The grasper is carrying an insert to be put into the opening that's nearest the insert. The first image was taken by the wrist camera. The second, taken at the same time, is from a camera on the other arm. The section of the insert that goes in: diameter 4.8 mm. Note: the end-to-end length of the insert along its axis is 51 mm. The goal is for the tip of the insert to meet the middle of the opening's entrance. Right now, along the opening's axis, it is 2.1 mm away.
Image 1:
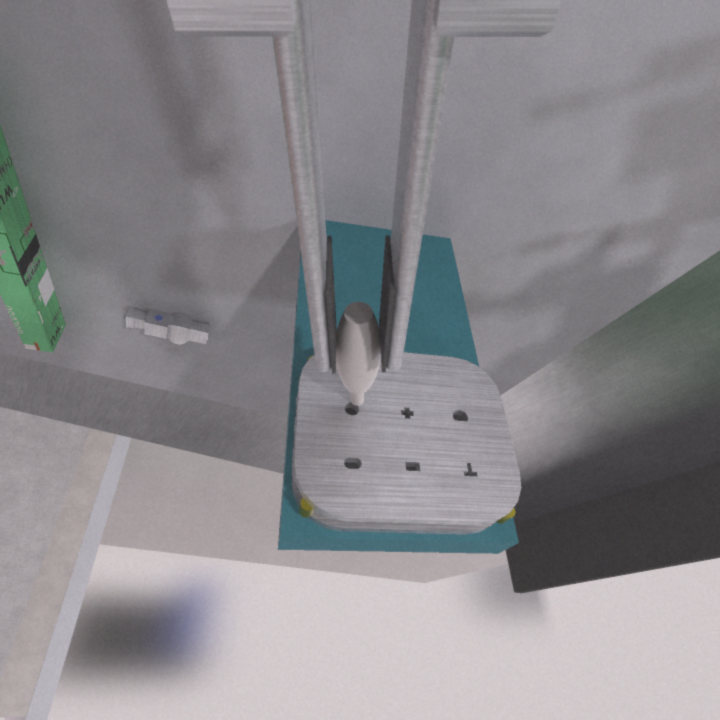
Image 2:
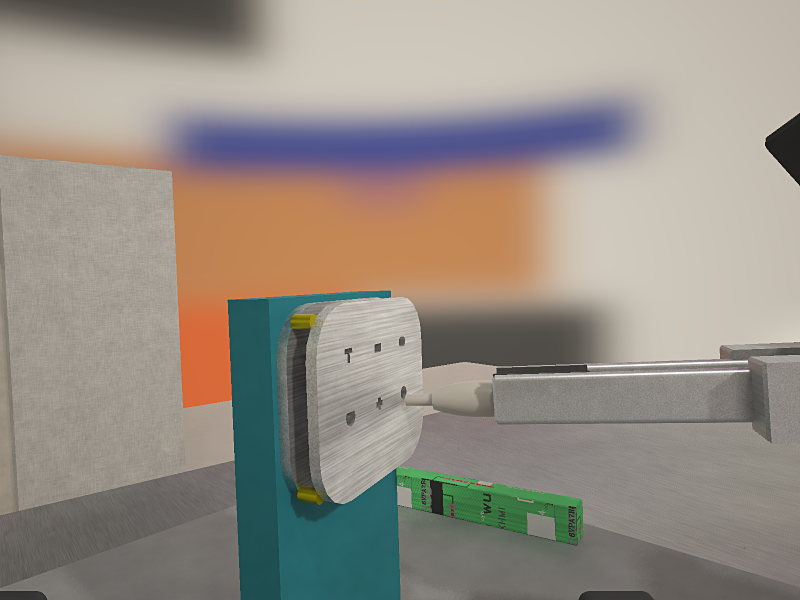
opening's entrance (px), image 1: [351, 408]
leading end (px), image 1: [357, 400]
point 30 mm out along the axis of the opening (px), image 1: [368, 362]
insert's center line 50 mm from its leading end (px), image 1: [358, 315]
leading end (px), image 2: [406, 400]
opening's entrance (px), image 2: [403, 392]
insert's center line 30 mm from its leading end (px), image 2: [478, 398]
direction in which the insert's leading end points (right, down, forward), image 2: [-0.96, 0.07, 0.26]
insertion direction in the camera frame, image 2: [-0.90, 0.01, 0.44]
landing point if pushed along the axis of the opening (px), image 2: [401, 399]
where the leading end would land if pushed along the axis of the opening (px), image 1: [356, 403]
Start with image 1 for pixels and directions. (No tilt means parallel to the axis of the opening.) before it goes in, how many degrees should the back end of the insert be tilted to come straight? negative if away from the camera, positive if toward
-6°
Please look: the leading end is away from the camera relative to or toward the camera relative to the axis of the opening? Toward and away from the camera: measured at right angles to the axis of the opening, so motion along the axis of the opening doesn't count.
away
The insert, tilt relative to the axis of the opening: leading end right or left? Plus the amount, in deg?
right, 9°
